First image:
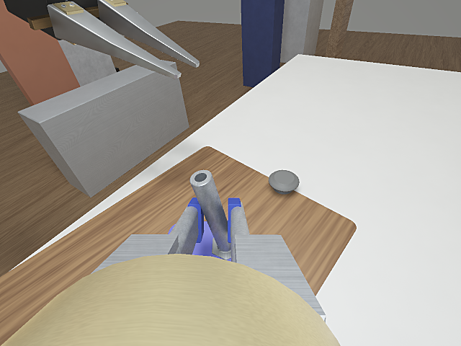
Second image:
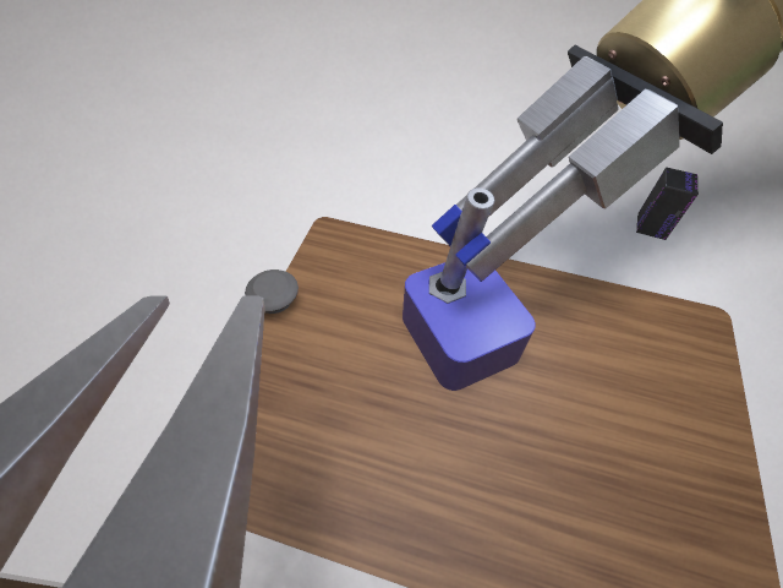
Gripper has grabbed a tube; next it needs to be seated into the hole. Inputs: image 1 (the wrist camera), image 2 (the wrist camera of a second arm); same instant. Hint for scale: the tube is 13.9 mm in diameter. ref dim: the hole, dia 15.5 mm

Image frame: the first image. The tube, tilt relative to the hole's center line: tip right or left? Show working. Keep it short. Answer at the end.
Tip at [225, 243]
50 mm back along its center line: [210, 204]
If it were straight, that would be at [220, 203]
The difference has a component of 9.4 px left
At about 1.51 px/mm, that's 9.4 / 1.51 = 6.2 mm
Its upper end leans asin(6.2 / 50) = 7° that way, so its tip points right
Final answer: Right
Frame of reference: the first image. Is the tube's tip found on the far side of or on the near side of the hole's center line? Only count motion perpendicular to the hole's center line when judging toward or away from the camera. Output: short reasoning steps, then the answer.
The first image: tip at [225, 243], hole at [226, 244]
The second image: tip at [451, 279], hole at [447, 285]
Let g be the gap along the axis, d the offset away from the first image's camera, and s the offset to the right in the first image
s ≈ -0.2 mm
In the first image it looks 0.6 mm out along the axis: 0.52 g + 0.85 d = 0.6
In the second image it looks 4.0 mm out along the axis: 0.63 g - 0.57 d + 0.53 s = 4.0
Solving: g = 4.6 mm, d = -2.1 mm
Final answer: Near side
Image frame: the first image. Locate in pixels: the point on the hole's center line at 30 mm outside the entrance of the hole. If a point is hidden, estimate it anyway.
[223, 222]
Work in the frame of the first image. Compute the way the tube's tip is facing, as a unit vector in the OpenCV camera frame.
[0.19, 0.73, 0.66]
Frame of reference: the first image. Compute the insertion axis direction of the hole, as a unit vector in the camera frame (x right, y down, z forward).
[0.06, 0.74, 0.67]
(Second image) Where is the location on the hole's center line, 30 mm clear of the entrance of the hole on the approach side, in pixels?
[453, 253]
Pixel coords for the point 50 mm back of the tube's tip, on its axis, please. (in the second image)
[469, 229]
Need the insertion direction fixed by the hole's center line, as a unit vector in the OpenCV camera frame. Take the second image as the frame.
[-0.03, 0.60, 0.80]
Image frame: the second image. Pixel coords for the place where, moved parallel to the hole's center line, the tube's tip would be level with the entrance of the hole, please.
[450, 284]
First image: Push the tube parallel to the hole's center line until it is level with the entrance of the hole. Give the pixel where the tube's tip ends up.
[226, 246]
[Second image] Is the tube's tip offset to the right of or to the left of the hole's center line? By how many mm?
Right, 1.6 mm
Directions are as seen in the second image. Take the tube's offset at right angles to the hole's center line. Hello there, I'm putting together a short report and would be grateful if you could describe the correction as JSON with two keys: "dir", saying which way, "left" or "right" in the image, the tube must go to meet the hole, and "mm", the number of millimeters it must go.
{"dir": "left", "mm": 1.6}
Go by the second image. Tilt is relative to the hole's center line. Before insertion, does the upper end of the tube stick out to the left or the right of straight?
right
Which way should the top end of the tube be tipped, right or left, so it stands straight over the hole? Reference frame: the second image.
It should be tipped left.
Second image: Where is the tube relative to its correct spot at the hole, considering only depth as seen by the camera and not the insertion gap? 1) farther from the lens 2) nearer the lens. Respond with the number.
1
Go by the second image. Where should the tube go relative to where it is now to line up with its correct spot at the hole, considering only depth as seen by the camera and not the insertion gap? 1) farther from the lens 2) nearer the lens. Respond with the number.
2
